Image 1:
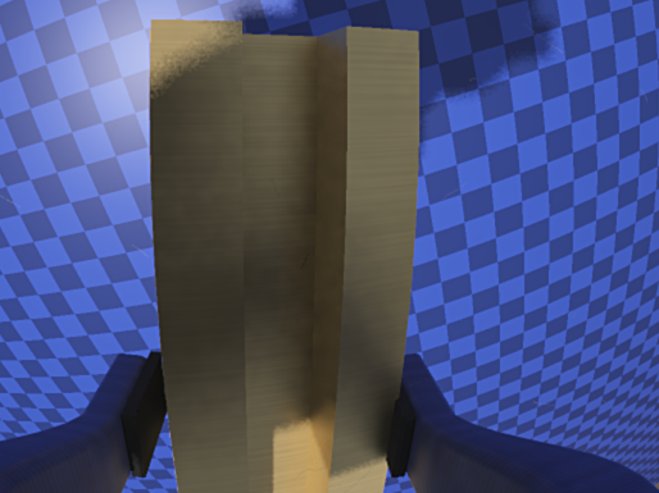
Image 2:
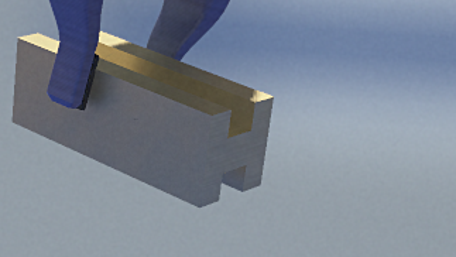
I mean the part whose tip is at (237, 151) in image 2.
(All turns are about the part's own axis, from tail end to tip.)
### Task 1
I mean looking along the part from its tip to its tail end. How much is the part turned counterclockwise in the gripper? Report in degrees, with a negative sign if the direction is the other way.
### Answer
15

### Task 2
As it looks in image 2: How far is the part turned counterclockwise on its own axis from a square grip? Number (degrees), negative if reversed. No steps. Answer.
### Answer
15

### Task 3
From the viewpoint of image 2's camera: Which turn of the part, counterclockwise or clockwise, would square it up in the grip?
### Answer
Clockwise

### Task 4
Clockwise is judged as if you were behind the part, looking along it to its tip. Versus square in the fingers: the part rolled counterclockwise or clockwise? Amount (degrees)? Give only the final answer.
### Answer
Clockwise, 15°
